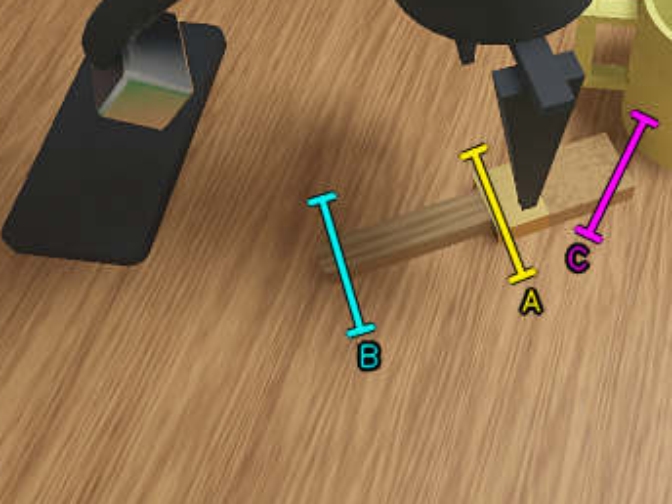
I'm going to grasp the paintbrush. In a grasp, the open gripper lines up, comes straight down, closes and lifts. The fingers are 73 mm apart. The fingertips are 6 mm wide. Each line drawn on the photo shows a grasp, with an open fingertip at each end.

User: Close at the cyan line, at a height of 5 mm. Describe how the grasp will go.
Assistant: It's held firmly, and lifts cleanly.
